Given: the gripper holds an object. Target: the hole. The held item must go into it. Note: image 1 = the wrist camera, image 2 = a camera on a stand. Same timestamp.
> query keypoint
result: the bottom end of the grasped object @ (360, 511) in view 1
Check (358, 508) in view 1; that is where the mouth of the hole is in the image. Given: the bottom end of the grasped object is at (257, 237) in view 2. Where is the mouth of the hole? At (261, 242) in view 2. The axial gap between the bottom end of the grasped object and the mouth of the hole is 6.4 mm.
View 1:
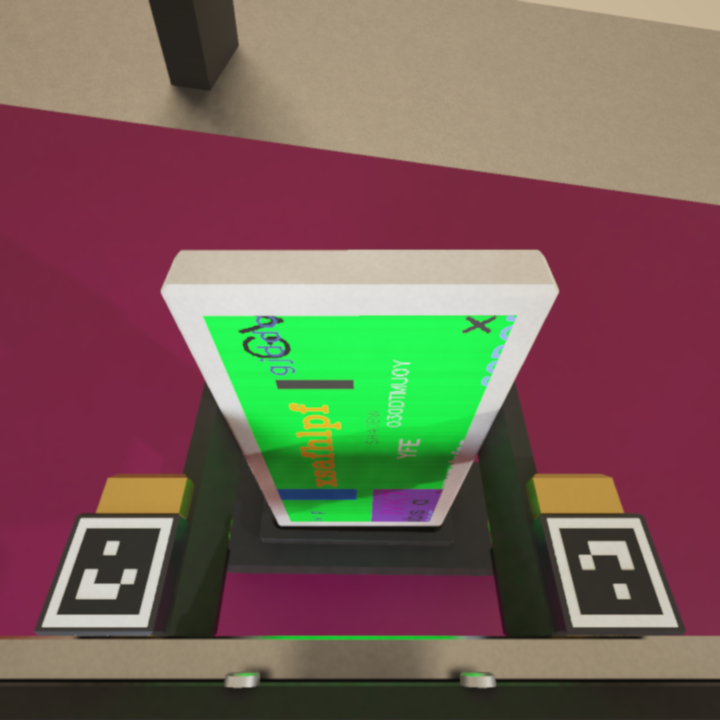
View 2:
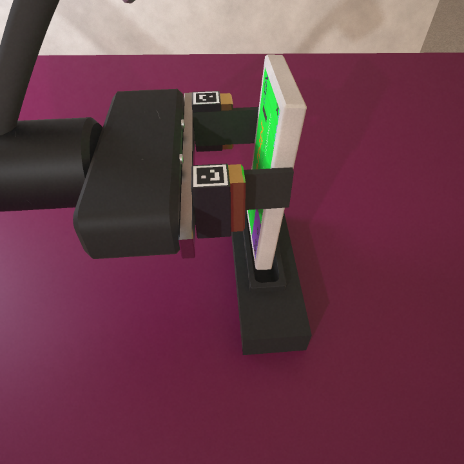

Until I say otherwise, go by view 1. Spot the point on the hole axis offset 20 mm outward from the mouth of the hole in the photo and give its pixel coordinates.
(363, 493)
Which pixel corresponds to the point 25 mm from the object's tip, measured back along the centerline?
(360, 485)
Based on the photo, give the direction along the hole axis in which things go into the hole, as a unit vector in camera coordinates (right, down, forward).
[-0.09, 0.54, 0.84]
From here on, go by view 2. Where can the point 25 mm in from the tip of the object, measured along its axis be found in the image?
(262, 210)
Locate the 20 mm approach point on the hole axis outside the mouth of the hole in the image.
(263, 224)
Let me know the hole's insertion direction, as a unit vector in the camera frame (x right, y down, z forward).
[0.02, 0.63, 0.78]
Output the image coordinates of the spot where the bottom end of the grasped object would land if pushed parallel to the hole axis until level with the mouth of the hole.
(257, 243)
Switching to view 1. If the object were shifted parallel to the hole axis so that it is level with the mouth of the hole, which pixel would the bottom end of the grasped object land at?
(358, 516)
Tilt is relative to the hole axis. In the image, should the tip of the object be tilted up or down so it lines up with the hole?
up
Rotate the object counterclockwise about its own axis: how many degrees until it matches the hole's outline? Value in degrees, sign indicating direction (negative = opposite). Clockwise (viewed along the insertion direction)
0
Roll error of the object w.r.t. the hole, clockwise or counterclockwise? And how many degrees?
0°
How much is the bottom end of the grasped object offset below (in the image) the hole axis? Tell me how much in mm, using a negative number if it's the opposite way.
+2.9
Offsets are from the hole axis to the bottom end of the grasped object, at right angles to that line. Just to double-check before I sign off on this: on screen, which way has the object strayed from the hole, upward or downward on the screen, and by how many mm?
Downward, 2.9 mm
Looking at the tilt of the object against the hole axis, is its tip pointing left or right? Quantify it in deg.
5° right
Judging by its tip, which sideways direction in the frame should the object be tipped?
Left
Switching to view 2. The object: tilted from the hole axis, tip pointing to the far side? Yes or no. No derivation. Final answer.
No
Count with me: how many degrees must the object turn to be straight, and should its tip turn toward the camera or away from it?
6 degrees, away from the camera.
